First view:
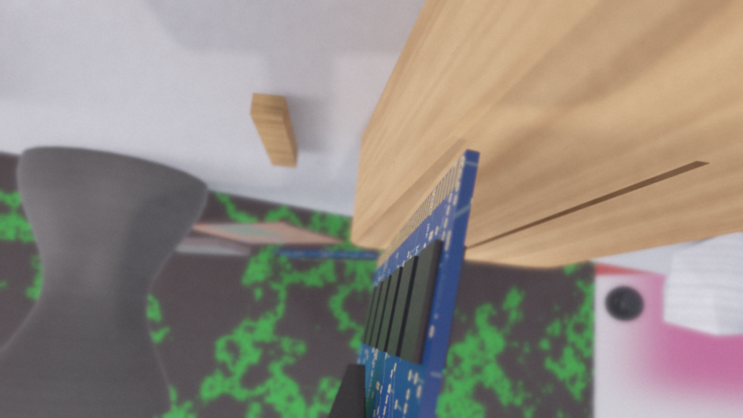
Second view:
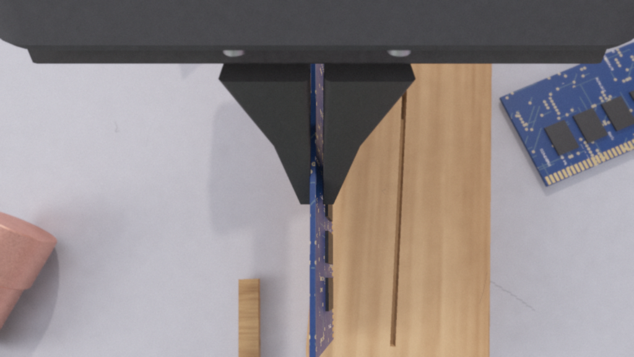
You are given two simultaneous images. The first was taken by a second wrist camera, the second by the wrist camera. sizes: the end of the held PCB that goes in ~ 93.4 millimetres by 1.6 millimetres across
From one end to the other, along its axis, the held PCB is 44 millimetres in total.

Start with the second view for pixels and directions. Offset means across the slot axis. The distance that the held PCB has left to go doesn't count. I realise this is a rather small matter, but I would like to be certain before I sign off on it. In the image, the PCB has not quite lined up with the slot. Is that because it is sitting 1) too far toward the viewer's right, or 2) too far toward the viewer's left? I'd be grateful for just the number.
2
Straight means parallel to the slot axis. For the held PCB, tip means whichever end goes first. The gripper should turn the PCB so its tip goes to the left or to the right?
So the tip goes to the left.
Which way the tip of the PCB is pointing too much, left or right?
It points too much to the right.
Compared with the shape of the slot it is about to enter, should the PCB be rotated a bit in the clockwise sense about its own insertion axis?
Yes
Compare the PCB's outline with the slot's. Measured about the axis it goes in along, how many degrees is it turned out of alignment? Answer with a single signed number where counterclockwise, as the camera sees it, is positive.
+5 degrees
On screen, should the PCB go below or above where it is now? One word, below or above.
below
